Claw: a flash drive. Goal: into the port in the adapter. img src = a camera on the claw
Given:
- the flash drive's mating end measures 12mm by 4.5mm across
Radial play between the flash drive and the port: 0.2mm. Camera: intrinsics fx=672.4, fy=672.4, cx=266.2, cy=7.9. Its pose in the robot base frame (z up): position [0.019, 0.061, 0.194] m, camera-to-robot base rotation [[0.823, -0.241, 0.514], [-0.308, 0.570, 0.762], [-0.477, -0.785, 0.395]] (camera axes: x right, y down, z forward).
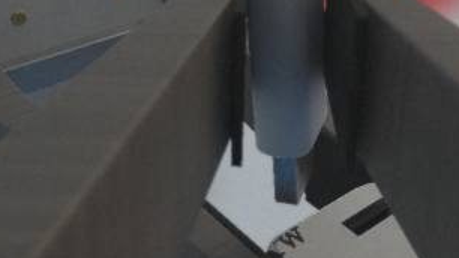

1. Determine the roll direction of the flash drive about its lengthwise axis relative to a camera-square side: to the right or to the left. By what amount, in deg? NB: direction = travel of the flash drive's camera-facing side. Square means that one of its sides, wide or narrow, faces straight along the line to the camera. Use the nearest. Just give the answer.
17° left

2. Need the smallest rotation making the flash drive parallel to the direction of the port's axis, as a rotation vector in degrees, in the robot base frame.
[2, 0, 0]

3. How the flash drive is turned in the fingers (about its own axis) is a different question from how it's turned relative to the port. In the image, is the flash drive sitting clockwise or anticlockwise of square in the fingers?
clockwise

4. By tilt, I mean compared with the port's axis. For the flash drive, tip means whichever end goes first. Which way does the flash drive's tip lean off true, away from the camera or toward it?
Toward

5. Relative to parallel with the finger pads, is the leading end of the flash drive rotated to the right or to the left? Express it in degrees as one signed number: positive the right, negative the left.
5

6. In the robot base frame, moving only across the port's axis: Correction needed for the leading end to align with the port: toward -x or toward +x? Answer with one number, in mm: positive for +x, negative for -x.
11.5

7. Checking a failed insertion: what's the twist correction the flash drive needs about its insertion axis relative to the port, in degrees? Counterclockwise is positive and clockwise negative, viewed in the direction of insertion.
-33°

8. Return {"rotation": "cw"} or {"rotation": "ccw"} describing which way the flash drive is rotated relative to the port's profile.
{"rotation": "ccw"}

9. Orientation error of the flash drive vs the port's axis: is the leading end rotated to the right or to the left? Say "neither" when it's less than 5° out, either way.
neither

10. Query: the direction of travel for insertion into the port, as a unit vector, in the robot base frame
[0.00, 0.82, -0.58]

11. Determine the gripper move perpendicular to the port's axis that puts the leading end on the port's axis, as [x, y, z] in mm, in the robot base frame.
[11.5, -5.3, -7.5]

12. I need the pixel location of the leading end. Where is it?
(295, 185)

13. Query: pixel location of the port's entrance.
(371, 215)

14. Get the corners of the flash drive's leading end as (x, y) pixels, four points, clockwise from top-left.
(292, 165), (314, 169), (298, 206), (274, 202)

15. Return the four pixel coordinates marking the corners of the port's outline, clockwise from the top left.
(340, 223), (384, 196), (402, 208), (358, 236)

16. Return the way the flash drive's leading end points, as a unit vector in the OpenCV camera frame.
[0.05, 0.93, 0.36]

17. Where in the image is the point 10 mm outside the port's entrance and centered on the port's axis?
(373, 173)

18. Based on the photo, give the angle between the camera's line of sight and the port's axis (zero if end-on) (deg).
50

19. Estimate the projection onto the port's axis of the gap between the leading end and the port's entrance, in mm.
6.8

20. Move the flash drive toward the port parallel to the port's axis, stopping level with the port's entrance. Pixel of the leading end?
(295, 213)
